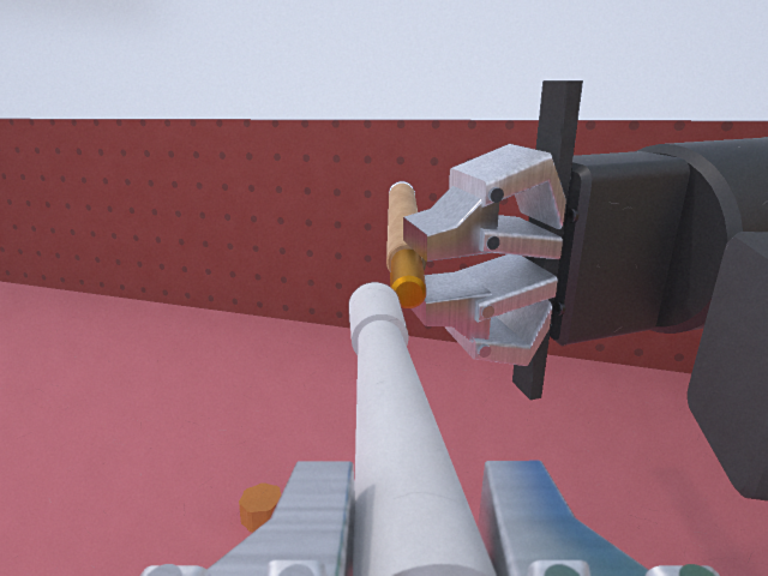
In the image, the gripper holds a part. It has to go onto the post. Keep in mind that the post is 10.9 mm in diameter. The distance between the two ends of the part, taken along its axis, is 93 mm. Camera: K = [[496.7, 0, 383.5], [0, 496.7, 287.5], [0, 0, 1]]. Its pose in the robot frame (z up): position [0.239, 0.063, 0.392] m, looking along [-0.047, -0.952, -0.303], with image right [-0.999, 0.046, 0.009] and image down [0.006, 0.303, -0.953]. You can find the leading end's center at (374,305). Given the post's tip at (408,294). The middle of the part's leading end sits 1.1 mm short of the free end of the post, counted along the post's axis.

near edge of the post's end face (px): (409,281)
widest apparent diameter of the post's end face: 28 px
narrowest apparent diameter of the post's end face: 25 px
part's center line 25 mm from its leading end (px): (381,348)
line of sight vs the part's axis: 26.6°
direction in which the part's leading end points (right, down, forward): [-0.10, -0.41, 0.91]
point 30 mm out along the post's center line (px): (412,343)
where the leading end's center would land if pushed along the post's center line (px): (374,303)
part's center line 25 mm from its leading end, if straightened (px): (370,346)
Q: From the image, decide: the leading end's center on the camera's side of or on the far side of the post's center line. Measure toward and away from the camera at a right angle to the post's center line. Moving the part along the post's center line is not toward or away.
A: far side
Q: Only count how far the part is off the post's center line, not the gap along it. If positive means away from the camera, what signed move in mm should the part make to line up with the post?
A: -3.3 mm
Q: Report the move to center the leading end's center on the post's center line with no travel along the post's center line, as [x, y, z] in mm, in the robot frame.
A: [-10.4, 1.0, 3.3]
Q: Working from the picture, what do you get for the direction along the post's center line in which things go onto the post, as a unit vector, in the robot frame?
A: [-0.06, -0.99, 0.09]
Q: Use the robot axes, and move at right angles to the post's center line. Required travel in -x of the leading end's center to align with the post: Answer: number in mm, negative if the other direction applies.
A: 10.4
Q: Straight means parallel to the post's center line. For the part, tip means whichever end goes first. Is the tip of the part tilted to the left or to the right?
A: The tip is tilted to the left.
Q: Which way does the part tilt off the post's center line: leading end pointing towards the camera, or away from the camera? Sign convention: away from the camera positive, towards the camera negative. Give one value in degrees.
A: -1.3
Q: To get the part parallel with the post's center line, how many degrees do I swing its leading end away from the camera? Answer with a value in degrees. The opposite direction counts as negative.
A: 1.3
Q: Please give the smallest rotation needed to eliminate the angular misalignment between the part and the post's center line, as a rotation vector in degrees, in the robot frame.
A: [1, -1, -6]
